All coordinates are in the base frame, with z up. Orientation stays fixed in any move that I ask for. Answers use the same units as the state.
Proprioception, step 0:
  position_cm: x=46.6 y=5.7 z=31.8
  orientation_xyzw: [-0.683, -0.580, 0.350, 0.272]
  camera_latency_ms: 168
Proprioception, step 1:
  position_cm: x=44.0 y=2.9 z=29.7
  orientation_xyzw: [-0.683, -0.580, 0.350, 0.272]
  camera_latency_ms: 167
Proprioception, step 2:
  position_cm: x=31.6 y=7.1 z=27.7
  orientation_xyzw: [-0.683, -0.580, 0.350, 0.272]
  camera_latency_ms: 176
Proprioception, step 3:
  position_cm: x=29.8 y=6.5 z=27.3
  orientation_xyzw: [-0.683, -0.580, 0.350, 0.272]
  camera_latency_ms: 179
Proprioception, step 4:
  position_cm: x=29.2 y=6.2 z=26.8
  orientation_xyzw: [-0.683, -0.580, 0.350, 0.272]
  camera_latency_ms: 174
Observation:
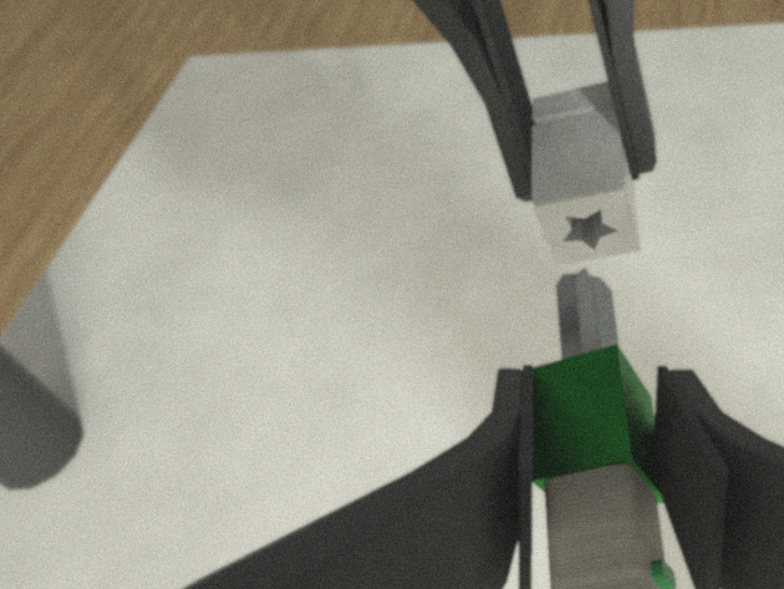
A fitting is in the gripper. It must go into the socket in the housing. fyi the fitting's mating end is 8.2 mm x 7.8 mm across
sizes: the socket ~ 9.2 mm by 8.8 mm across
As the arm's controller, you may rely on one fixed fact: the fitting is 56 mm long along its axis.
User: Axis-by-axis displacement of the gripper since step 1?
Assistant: x=-14.8 y=3.3 z=-2.9
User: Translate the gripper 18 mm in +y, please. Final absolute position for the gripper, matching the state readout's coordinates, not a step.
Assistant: x=29.2 y=8.0 z=26.8
